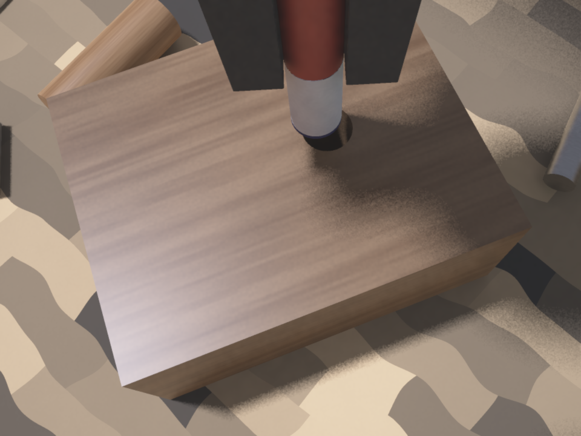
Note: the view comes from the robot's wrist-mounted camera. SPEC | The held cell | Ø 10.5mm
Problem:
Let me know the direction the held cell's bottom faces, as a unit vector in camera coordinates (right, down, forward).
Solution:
[0.06, 0.34, 0.94]
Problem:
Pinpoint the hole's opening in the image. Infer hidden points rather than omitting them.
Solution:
(327, 128)
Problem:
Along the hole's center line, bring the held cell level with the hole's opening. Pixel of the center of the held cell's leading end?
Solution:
(316, 131)
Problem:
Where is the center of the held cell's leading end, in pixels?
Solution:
(316, 116)
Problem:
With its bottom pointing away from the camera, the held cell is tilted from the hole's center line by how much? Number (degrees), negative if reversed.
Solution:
1
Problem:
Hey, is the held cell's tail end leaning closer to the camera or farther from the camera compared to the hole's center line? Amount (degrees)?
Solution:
Closer, 1°
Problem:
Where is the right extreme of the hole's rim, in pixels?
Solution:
(352, 127)
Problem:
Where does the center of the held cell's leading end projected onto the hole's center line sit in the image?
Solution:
(326, 113)
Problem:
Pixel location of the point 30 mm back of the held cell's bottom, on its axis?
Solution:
(312, 23)
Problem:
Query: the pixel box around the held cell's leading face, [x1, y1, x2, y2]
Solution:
[291, 95, 340, 138]
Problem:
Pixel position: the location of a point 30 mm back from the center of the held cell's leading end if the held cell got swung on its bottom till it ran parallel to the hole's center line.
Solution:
(311, 21)
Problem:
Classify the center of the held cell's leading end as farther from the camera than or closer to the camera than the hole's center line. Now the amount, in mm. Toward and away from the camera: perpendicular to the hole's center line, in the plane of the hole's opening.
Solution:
Closer, 1 mm
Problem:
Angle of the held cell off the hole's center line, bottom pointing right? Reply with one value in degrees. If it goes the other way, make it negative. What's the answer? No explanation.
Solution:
0
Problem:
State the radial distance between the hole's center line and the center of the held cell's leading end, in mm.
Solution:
2 mm
